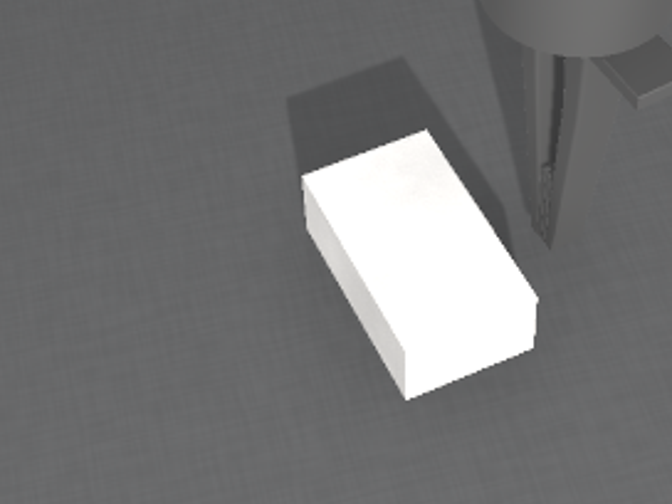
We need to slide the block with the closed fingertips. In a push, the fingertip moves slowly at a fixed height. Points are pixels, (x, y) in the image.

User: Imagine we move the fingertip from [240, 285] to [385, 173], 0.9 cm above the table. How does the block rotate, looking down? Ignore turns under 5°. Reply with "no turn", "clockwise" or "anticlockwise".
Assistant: clockwise
